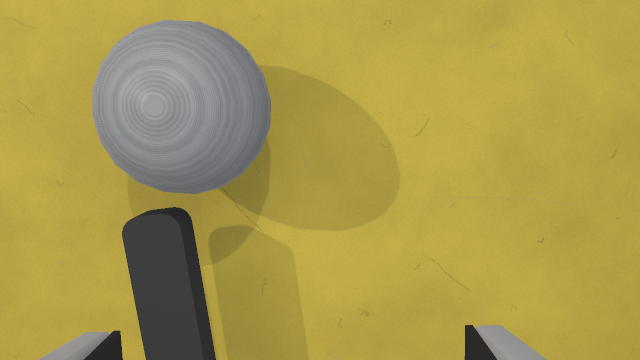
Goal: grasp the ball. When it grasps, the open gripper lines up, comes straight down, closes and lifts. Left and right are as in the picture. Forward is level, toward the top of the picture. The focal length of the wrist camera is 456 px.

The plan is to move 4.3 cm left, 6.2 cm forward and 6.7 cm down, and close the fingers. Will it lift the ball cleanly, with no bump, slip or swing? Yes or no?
Yes

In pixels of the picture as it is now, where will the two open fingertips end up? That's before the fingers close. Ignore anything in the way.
(82, 112) and (302, 106)

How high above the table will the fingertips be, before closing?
2.6 cm

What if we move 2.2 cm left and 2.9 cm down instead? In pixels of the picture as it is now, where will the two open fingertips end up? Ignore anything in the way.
(94, 311) and (363, 307)

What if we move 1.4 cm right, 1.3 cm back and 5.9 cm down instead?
(231, 313) and (453, 309)
